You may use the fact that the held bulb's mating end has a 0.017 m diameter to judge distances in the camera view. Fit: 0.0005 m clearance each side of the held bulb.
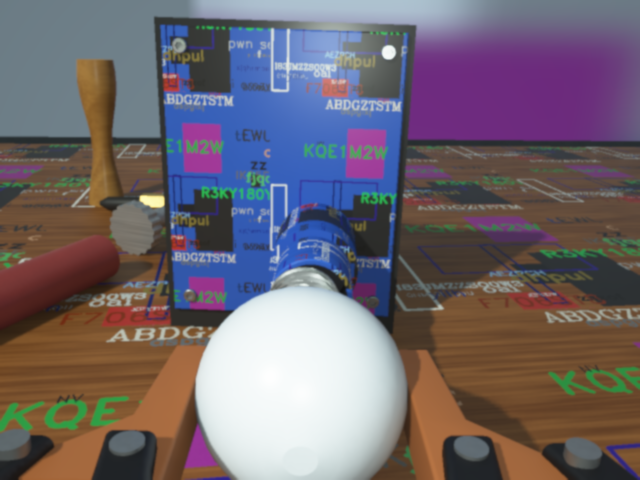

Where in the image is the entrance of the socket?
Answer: (311, 298)
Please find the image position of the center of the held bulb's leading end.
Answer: (304, 299)
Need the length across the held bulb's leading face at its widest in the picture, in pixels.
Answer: 66
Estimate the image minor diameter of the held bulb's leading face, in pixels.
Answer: 60
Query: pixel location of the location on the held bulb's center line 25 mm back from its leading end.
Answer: (302, 352)
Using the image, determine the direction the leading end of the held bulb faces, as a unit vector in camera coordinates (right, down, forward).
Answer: [-0.02, -0.32, 0.95]
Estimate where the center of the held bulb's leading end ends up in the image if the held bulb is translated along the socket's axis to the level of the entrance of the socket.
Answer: (305, 285)
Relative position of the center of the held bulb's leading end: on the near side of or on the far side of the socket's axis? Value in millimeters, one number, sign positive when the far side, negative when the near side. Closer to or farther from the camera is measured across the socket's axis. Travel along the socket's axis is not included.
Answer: -3.2
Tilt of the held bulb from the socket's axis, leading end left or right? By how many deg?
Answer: 2 degrees left
